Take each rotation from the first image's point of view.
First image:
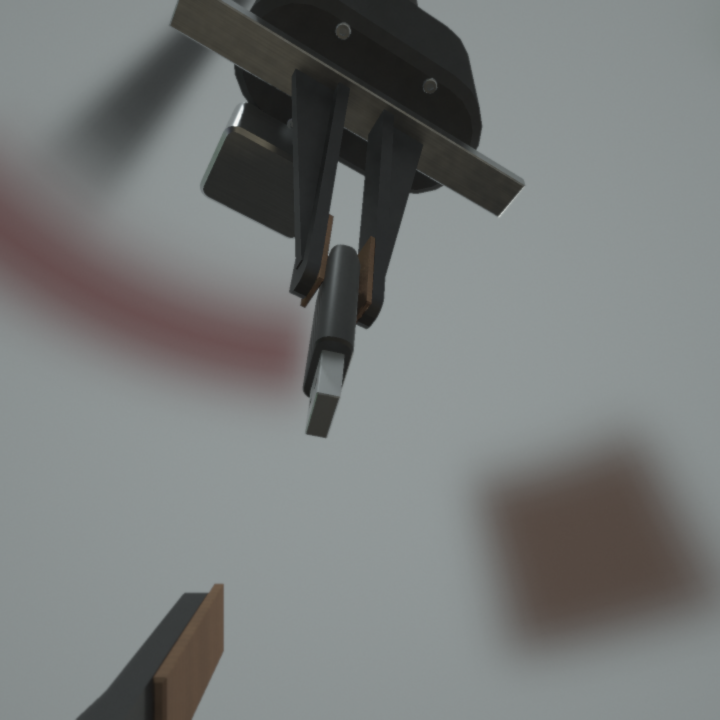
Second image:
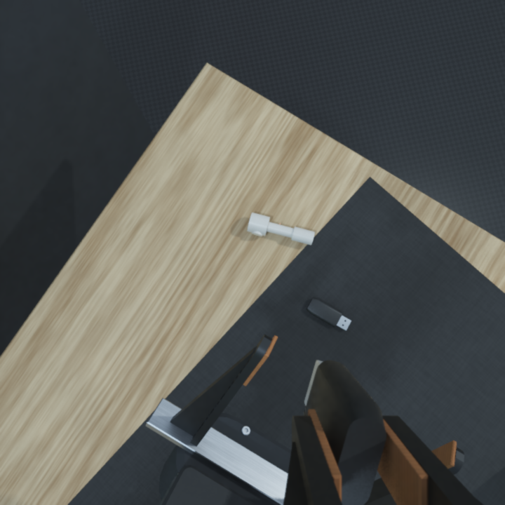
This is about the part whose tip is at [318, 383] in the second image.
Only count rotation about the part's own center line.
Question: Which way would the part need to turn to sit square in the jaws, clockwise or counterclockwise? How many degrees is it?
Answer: 16° clockwise
